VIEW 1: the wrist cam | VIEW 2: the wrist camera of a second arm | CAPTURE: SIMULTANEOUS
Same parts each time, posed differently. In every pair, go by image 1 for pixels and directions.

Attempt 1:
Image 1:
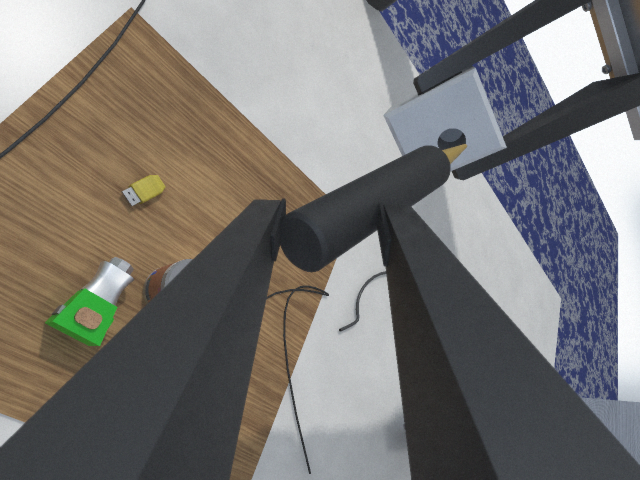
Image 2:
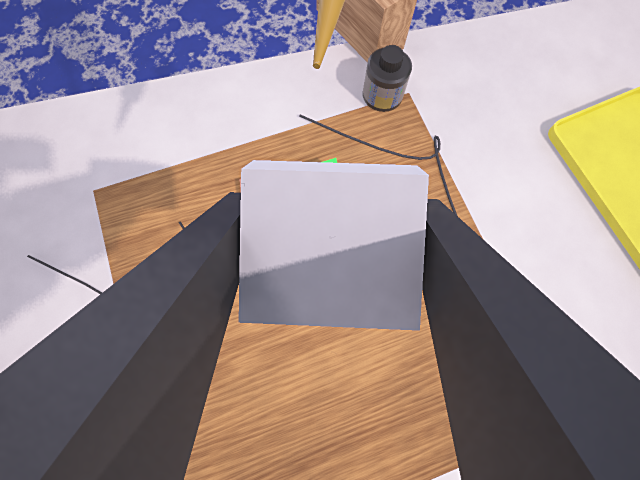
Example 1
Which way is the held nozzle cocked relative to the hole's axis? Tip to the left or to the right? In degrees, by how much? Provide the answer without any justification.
right, 23.3°
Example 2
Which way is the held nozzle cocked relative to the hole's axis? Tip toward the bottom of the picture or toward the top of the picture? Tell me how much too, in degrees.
up, 3.2°
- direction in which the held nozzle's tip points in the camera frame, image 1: [0.62, -0.38, 0.69]

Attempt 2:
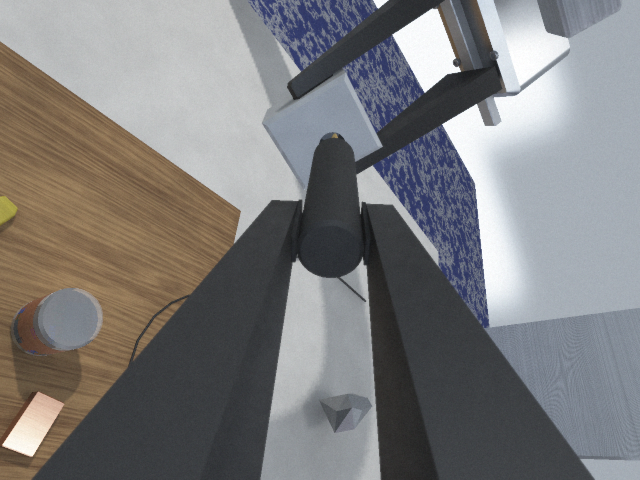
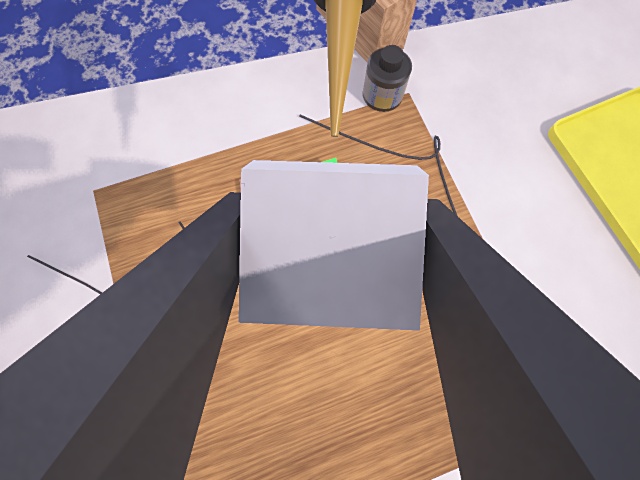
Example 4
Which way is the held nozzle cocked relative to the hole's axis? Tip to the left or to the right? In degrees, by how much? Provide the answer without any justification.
right, 4.2°
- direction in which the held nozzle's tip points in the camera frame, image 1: [0.04, -0.48, 0.88]

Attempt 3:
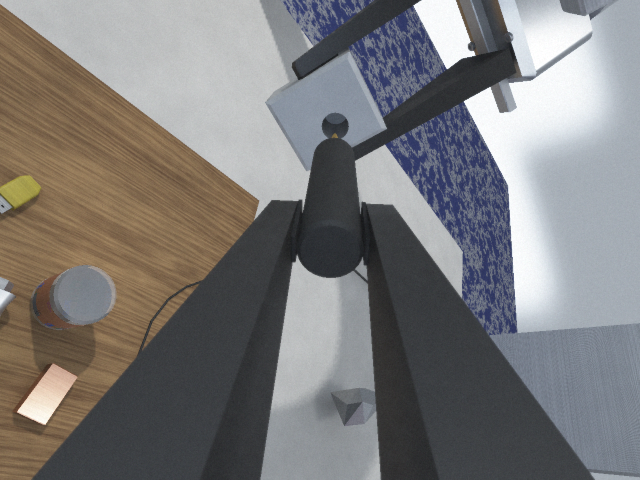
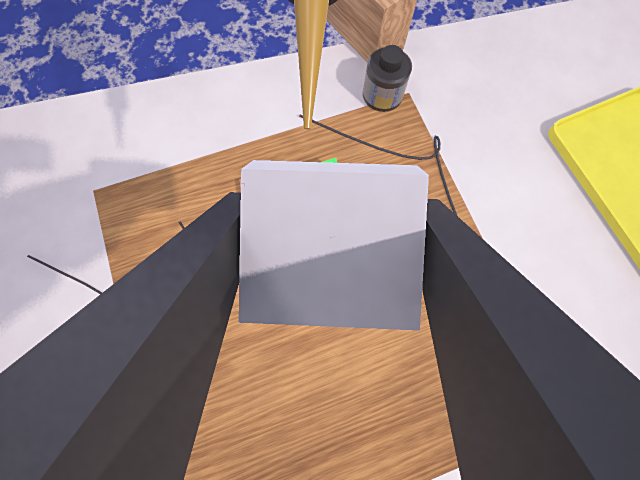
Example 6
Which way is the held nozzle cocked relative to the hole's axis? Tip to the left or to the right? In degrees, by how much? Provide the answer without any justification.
0.0°
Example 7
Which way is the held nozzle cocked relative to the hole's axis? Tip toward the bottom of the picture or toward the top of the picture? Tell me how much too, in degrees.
0.0°
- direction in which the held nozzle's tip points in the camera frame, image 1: [0.04, -0.48, 0.88]

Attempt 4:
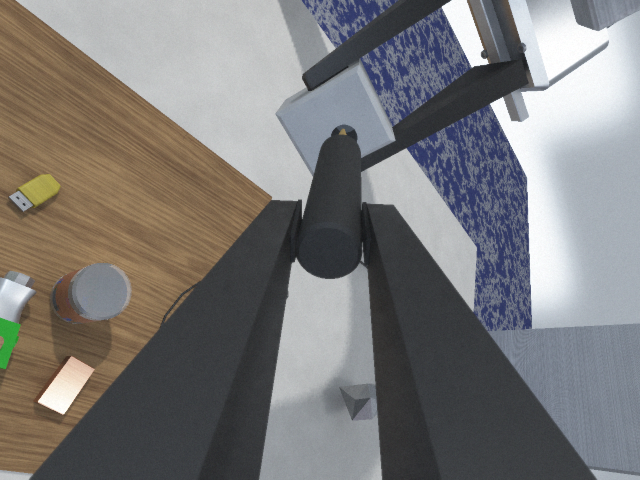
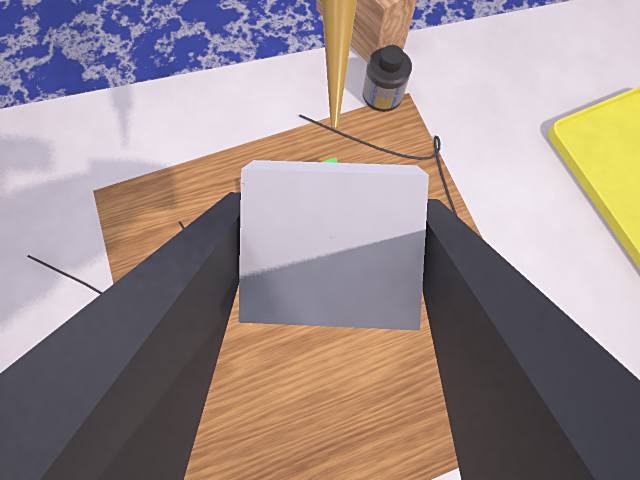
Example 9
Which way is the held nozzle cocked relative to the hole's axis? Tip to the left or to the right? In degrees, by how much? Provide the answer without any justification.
0.0°
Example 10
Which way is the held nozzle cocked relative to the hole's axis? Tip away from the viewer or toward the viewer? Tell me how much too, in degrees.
0.0°
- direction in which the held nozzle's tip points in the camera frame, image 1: [0.08, -0.50, 0.86]
